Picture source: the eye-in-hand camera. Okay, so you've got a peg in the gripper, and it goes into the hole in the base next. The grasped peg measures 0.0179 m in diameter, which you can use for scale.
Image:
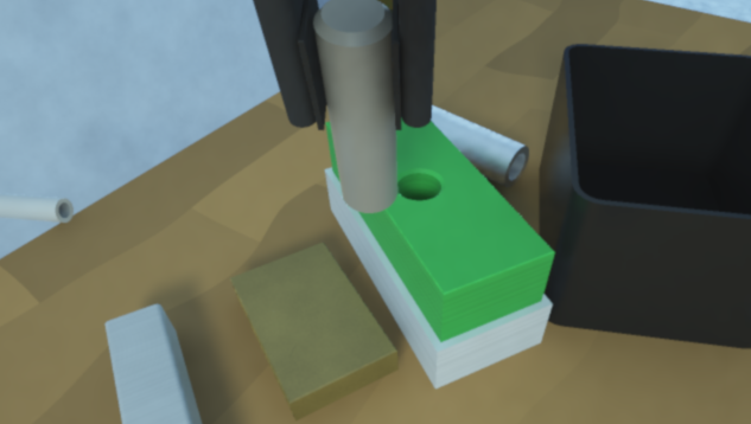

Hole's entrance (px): (419, 183)
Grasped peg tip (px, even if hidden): (370, 194)
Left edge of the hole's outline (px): (396, 184)
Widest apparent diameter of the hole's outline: 45 px
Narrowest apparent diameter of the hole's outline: 28 px
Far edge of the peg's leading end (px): (370, 178)
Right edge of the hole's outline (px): (441, 183)
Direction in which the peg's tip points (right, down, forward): [-0.02, 0.49, 0.87]
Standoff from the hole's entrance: 3.28 cm
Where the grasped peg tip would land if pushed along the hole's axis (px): (376, 264)
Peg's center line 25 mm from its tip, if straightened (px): (364, 126)
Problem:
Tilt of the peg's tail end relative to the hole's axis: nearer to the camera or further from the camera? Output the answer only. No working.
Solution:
Nearer
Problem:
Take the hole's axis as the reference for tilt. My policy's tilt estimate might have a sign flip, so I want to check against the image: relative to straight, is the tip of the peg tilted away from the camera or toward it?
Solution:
The tip is tilted away from the camera.
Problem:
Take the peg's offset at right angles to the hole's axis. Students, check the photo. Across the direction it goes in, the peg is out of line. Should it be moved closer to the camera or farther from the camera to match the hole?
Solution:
Farther
